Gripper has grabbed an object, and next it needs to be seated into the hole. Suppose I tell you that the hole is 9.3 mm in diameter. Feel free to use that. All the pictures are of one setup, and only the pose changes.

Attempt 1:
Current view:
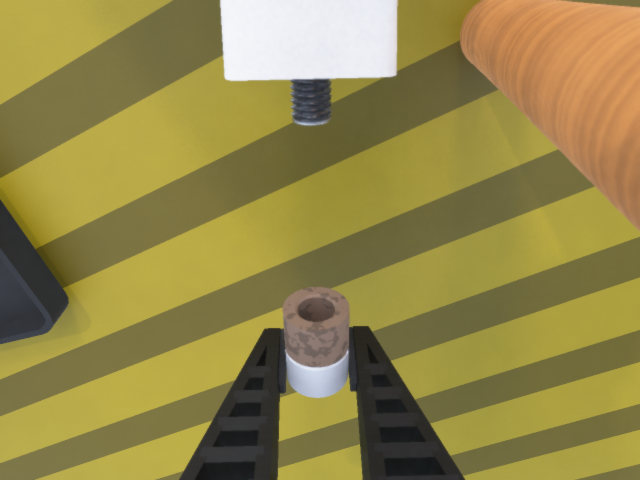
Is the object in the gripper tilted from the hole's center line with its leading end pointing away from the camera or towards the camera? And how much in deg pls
0°
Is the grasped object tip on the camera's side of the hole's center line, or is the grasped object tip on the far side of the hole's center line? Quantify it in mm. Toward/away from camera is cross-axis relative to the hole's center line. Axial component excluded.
0 mm
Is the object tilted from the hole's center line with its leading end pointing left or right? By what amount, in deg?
0°
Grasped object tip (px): (311, 119)

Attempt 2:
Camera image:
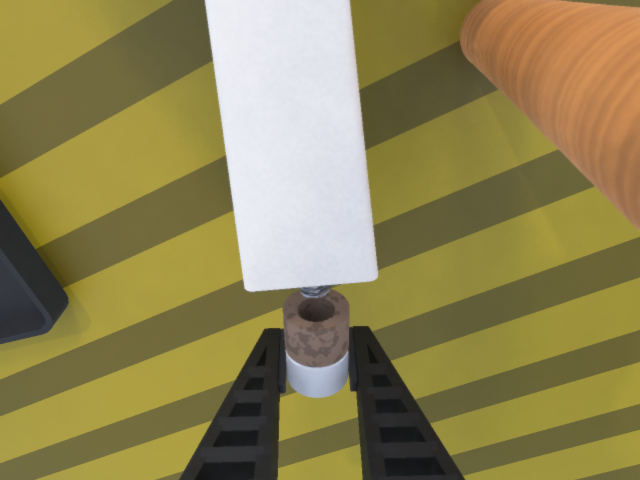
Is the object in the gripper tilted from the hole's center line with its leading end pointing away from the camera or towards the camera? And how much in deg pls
Towards, 1°
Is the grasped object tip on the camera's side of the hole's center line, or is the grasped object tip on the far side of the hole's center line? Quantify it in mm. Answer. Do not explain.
0 mm
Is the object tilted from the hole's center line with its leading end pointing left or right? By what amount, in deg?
Right, 4°
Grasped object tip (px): (315, 288)

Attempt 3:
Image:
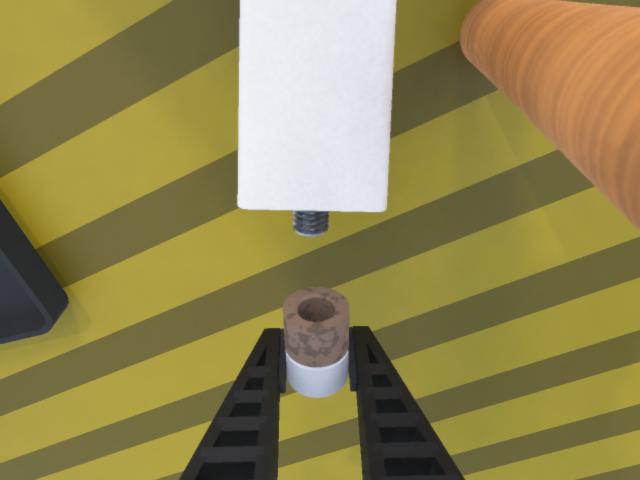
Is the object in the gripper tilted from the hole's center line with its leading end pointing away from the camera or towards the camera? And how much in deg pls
Towards, 3°
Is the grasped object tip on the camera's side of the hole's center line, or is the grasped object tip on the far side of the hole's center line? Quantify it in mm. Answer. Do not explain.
Camera's side, 1 mm
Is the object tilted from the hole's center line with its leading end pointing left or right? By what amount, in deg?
Left, 3°
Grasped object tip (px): (310, 229)

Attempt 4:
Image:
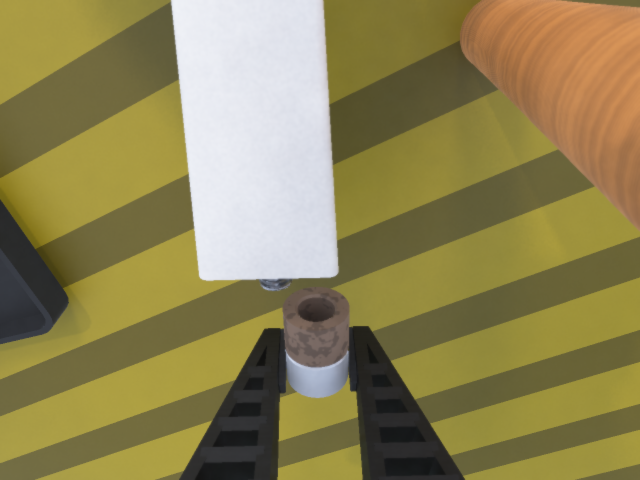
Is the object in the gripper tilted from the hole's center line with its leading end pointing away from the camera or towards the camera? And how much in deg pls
0°
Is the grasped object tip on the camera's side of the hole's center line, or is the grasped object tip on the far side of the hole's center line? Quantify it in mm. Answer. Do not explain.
Camera's side, 1 mm
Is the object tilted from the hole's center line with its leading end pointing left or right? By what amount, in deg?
0°
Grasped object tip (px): (275, 281)

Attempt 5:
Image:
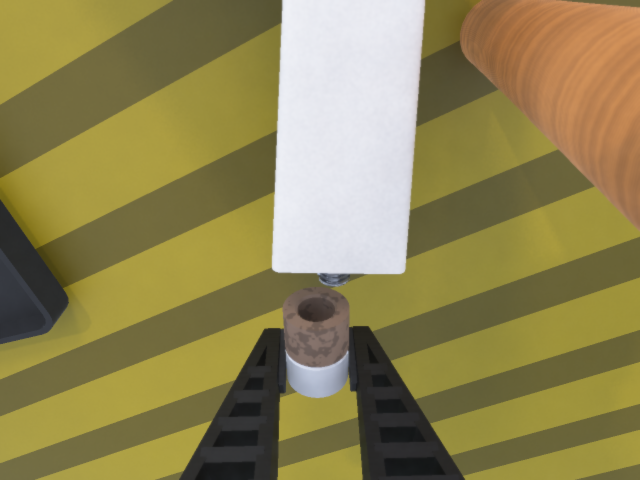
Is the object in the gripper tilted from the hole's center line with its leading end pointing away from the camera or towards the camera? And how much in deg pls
Towards, 1°
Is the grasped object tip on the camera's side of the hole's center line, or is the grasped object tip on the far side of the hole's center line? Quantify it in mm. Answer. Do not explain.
Far side, 2 mm
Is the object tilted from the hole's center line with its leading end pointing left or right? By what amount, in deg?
Left, 3°
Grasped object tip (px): (333, 277)
